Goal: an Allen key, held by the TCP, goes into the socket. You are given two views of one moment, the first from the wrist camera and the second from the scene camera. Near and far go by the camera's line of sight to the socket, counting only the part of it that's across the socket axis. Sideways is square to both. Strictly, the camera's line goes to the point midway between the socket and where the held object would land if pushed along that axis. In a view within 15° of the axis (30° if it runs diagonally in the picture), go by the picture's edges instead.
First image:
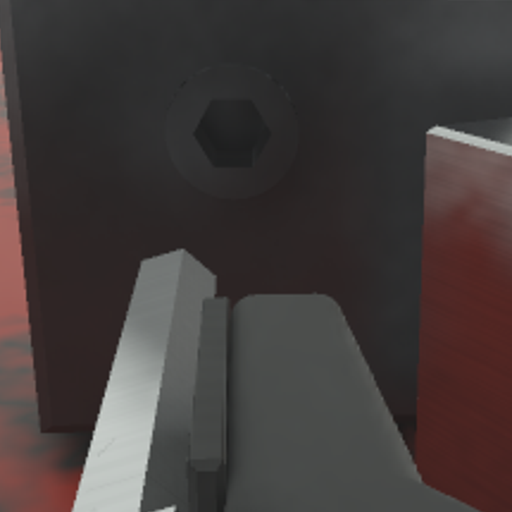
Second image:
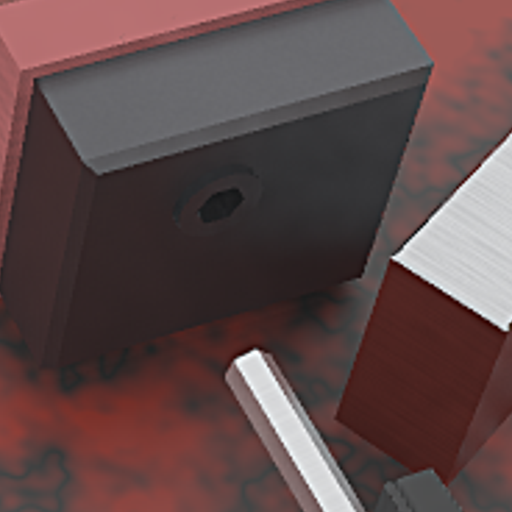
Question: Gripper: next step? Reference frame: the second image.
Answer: Roll the Allen key 16.2° clockwise, as seen from its back end. Move the Allen key 8.9 mm right and 5.9 mm to the near side. Then push it straight in.

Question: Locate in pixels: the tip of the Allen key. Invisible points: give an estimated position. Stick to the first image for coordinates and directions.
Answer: (175, 287)

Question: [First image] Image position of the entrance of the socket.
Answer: (232, 134)

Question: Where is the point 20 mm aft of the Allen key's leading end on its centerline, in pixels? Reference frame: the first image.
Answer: (160, 375)

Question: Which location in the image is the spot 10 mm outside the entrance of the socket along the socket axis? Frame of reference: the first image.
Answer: (231, 153)

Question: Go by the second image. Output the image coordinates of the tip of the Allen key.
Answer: (246, 363)

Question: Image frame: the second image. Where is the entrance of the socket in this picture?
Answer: (220, 205)

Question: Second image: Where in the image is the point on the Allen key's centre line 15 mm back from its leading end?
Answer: (293, 443)

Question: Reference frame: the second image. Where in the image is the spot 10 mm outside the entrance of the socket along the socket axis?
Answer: (251, 255)

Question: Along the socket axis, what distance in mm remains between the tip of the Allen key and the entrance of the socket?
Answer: 21.9 mm

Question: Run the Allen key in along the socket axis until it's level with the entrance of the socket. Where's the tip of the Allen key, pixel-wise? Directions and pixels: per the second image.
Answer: (180, 253)

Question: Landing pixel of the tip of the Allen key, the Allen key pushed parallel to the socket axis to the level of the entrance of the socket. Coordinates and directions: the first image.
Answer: (186, 222)

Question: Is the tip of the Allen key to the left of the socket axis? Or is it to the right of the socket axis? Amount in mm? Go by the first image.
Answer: 5.3 mm left
